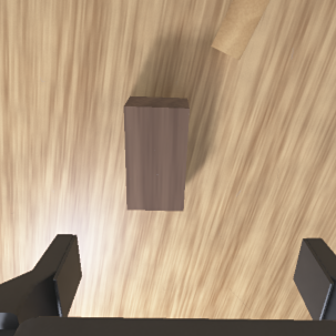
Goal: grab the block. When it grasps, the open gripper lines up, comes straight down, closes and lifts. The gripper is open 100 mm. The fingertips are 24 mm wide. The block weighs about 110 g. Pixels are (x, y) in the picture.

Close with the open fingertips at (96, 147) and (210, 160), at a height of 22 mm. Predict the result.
It's held firmly, and lifts cleanly.
